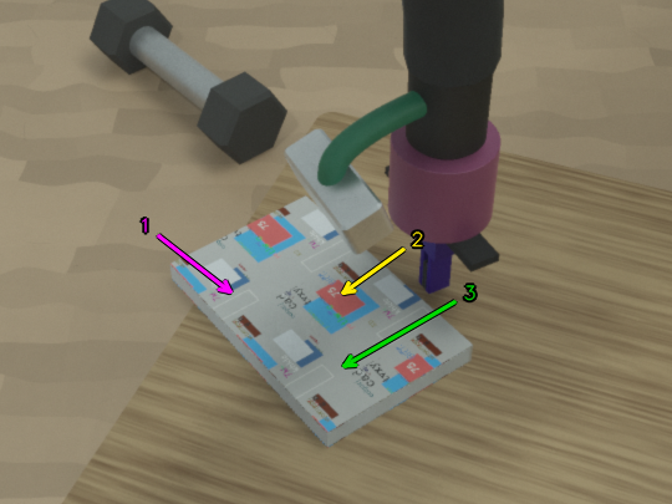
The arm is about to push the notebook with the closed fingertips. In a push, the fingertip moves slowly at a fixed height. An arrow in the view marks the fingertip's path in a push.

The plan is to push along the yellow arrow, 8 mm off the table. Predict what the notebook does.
It slides along with almost no turn.

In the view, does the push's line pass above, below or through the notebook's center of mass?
Through it

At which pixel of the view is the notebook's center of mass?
(315, 310)

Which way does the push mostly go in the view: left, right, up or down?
left

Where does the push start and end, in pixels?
From (403, 249) to (343, 292)
